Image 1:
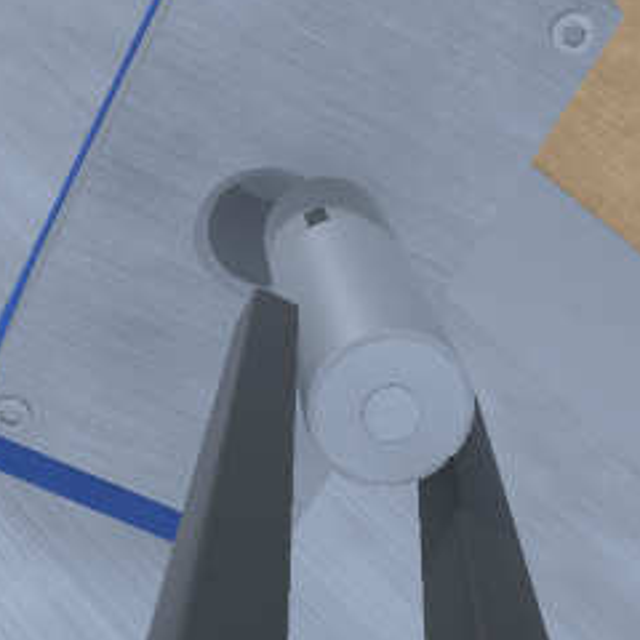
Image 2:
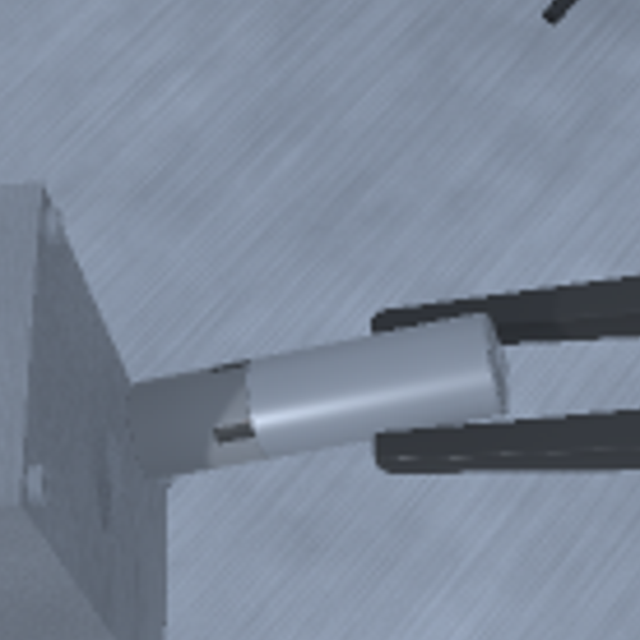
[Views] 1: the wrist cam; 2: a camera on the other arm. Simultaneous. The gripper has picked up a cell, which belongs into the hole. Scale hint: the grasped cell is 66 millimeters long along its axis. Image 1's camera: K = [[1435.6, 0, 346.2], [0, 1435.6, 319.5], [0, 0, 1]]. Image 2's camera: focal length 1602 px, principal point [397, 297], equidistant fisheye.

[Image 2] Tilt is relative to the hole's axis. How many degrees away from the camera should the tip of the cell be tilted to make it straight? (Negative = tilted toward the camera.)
-9°
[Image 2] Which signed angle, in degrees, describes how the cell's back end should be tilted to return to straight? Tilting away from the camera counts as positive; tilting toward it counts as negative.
+9°
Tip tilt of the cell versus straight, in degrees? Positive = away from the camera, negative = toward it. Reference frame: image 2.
+9°
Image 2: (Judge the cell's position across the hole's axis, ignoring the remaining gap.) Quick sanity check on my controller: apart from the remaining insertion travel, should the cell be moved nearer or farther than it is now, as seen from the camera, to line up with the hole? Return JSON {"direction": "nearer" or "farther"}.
{"direction": "farther"}
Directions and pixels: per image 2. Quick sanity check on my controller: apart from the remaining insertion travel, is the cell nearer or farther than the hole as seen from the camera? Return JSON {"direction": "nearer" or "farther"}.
{"direction": "nearer"}
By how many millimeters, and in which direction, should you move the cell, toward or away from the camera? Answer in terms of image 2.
5 mm away from the camera
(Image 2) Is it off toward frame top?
Yes
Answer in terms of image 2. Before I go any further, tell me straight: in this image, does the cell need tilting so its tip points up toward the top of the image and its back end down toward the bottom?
Yes
